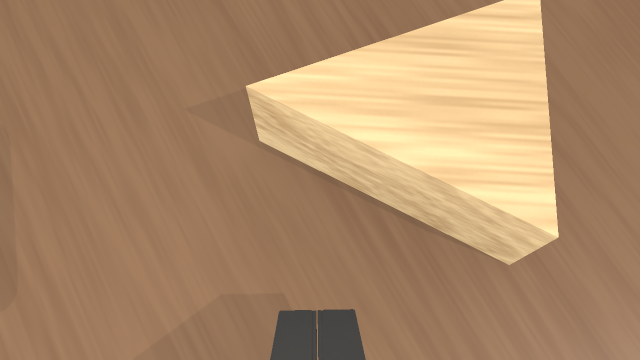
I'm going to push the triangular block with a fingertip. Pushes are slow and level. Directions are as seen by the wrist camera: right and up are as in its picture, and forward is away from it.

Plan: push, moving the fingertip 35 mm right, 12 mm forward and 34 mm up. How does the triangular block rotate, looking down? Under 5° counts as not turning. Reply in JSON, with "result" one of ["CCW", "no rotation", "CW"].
{"result": "CCW"}

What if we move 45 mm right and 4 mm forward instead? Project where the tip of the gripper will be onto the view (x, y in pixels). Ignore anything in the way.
[550, 337]

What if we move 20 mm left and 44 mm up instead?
[211, 111]

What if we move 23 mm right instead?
[437, 343]
